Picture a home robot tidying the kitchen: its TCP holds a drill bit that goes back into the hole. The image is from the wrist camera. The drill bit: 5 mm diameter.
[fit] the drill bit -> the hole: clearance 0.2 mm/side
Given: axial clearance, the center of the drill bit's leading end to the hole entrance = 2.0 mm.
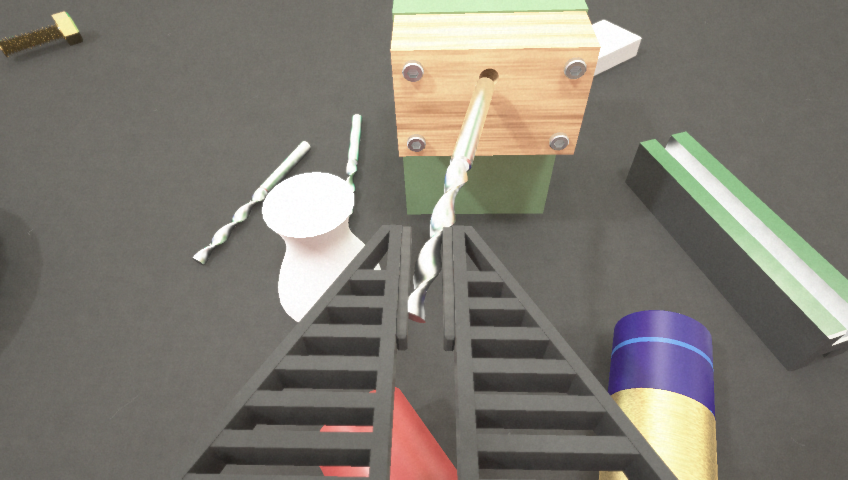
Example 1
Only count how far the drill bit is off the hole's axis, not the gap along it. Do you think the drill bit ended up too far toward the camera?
No
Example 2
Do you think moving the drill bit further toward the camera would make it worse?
No
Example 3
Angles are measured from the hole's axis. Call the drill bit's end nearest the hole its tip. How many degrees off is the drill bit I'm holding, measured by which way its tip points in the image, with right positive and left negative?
13°
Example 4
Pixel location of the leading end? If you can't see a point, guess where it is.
[485, 84]
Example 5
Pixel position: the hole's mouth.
[488, 77]
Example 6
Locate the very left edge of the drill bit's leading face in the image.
[478, 85]
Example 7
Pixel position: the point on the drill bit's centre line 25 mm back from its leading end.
[467, 143]
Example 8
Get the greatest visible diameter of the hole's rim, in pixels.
20
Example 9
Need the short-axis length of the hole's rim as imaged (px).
17
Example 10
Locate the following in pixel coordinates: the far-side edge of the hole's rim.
[489, 86]
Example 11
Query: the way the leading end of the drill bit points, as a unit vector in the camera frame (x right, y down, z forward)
[0.25, -0.74, 0.63]
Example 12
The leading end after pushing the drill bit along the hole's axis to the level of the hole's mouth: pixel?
[485, 80]
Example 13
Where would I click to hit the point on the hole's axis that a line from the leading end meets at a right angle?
[489, 81]
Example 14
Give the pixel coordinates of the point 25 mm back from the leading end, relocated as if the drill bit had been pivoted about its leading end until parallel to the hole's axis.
[493, 145]
